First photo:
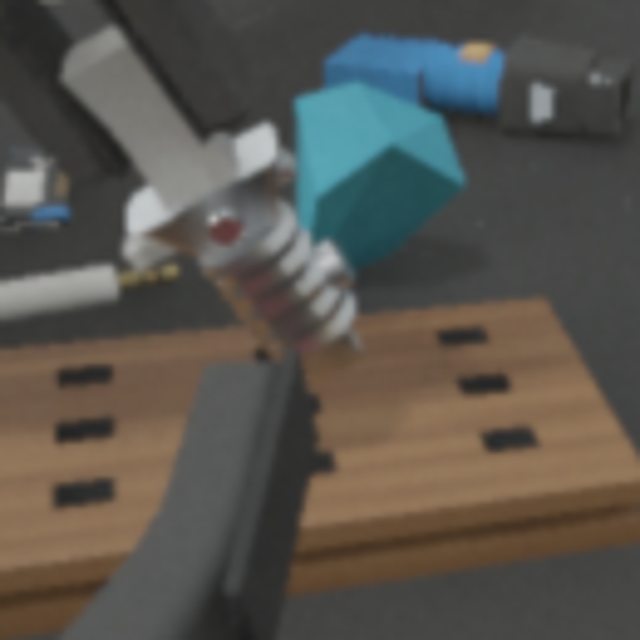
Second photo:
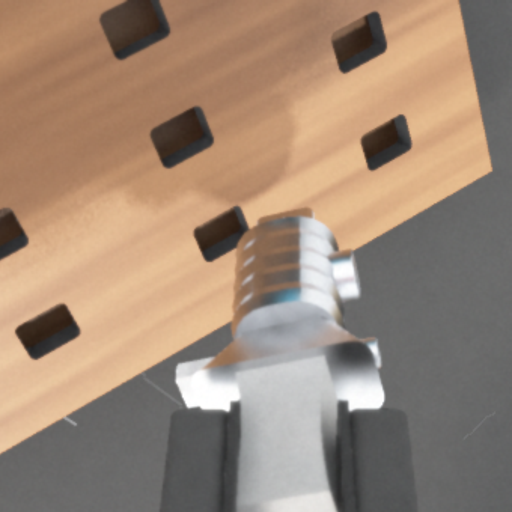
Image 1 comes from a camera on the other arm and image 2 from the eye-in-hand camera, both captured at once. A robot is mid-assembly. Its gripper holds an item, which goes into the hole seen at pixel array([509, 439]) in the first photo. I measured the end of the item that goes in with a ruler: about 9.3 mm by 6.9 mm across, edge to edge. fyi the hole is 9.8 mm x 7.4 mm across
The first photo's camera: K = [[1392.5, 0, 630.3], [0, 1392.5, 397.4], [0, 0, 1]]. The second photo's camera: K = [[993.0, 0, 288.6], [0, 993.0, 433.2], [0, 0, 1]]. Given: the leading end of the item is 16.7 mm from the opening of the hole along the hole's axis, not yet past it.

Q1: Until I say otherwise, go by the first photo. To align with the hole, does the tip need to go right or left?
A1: Right
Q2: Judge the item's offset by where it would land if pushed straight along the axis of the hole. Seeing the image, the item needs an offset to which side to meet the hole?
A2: The right
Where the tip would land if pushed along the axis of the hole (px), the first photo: [342, 446]
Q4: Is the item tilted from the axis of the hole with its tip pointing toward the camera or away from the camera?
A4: Away
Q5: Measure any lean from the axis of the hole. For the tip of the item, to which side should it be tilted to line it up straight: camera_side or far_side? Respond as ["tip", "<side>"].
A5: ["tip", "camera_side"]
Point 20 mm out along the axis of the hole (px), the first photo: [510, 338]
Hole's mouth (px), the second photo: [386, 142]
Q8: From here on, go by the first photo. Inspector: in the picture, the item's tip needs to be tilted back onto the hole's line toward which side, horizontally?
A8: Left
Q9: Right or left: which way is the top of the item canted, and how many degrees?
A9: Left, 27 degrees
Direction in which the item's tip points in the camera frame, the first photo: [0.38, 0.68, 0.63]
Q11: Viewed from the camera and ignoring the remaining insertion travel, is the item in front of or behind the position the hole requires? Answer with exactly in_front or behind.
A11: in_front
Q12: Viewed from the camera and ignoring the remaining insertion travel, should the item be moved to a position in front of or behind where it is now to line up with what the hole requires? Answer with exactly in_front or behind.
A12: behind
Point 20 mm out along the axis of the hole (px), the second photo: [447, 175]
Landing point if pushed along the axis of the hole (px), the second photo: [247, 196]
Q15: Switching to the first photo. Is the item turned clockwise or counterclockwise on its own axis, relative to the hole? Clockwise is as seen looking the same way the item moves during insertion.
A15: Clockwise
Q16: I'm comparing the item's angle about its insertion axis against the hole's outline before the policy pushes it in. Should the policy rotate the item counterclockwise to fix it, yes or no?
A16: Yes.
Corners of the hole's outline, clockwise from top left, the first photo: [477, 431], [531, 424], [542, 446], [486, 454]
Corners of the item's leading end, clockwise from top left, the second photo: [257, 217], [310, 206], [320, 239], [267, 250]
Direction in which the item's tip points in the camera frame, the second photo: [0.00, -0.71, 0.71]
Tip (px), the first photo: [337, 361]
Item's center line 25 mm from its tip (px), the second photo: [288, 325]
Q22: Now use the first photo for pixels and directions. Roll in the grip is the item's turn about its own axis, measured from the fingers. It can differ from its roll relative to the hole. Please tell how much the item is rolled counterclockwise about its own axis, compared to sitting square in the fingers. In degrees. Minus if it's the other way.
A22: 14
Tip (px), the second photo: [288, 228]
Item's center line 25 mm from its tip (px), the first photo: [254, 249]
